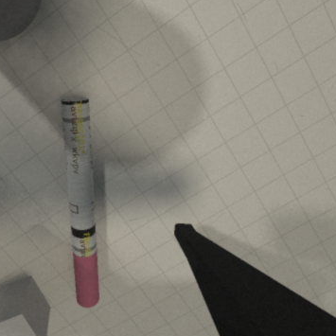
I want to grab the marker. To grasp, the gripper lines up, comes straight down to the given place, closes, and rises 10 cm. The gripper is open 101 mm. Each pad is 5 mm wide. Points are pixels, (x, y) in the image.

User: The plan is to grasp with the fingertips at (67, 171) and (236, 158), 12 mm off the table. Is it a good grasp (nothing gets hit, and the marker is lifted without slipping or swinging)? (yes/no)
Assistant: no
